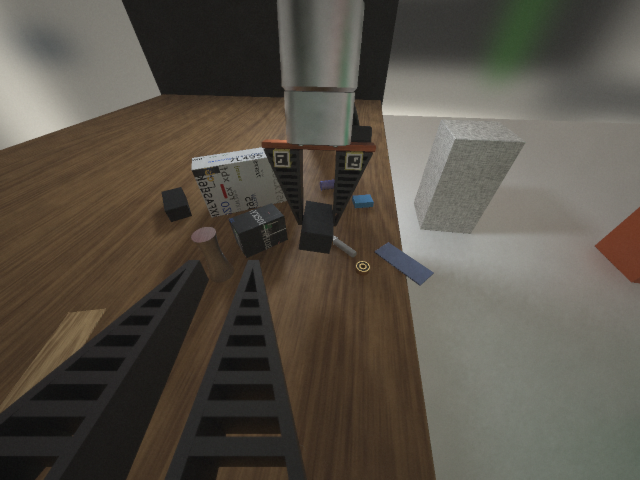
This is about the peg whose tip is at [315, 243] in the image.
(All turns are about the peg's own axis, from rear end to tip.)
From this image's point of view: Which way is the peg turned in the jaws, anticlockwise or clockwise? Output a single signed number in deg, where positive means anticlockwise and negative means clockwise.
-8
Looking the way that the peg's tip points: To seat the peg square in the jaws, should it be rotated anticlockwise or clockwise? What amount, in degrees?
8 degrees clockwise
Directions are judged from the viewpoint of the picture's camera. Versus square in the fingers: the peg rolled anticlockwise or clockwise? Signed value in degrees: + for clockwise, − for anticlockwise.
+8
